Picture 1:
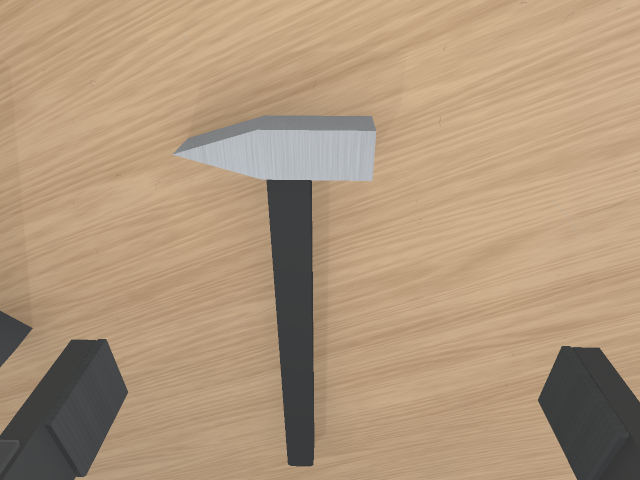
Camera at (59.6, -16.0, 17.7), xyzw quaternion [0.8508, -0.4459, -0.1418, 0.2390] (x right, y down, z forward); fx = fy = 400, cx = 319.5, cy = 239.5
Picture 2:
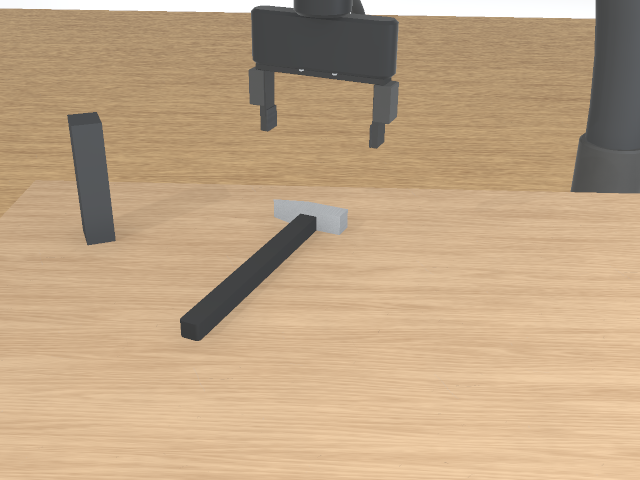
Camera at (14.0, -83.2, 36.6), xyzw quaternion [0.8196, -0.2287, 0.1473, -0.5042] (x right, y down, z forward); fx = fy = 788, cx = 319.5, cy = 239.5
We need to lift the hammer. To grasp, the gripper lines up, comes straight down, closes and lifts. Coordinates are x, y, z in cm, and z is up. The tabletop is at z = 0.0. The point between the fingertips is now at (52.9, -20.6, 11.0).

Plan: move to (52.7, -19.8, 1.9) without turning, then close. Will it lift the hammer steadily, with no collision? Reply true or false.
false
